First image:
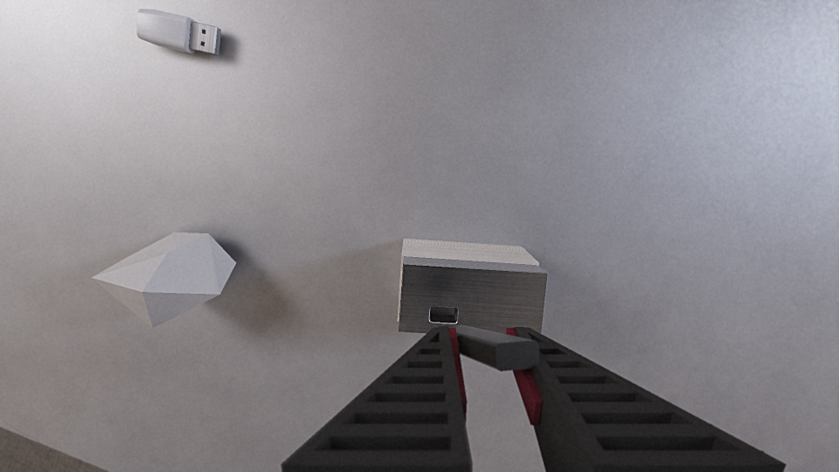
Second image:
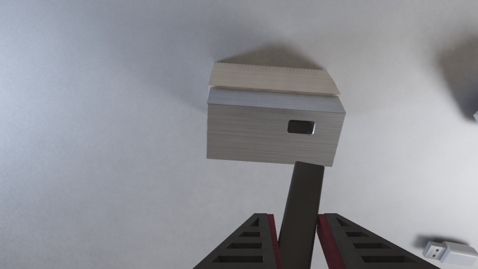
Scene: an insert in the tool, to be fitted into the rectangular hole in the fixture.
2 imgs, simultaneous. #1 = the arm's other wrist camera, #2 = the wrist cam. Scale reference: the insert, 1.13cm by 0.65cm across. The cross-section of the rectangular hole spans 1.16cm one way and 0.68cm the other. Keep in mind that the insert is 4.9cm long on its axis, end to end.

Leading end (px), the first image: (449, 334)
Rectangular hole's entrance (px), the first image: (443, 315)
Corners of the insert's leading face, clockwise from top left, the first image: (434, 326), (464, 324), (465, 343), (434, 345)
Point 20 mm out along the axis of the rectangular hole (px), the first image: (447, 331)
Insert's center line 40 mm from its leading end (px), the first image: (501, 350)
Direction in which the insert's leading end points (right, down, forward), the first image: [-0.26, 0.13, 0.96]
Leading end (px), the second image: (309, 168)
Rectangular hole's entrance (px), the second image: (300, 127)
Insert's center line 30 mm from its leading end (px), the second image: (296, 238)
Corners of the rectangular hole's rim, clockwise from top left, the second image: (289, 120), (315, 122), (312, 134), (287, 133)
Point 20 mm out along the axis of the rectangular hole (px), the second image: (307, 153)
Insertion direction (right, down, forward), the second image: [0.02, -0.53, 0.85]
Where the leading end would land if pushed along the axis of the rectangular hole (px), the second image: (300, 131)
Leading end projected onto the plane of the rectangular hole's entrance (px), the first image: (444, 311)
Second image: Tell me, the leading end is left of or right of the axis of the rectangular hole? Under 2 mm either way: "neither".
neither
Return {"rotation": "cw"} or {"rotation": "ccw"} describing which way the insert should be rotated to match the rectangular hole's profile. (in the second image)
{"rotation": "cw"}
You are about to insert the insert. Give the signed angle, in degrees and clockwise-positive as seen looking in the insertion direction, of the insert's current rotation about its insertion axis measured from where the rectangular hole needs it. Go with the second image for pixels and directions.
-4°
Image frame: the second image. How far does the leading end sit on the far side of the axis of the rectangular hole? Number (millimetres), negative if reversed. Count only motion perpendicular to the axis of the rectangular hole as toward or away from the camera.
1.7
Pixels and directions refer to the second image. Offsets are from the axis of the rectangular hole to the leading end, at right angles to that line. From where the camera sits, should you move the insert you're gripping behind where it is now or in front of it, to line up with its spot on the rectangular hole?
In front
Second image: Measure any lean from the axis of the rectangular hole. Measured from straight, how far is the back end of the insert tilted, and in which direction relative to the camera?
10°, away from the camera
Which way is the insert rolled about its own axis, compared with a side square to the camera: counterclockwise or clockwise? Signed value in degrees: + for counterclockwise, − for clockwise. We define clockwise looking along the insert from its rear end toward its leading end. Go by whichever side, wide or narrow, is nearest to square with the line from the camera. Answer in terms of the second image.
1
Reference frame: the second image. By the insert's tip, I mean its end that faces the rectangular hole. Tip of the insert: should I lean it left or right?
Left.
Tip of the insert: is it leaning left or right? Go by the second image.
Right.
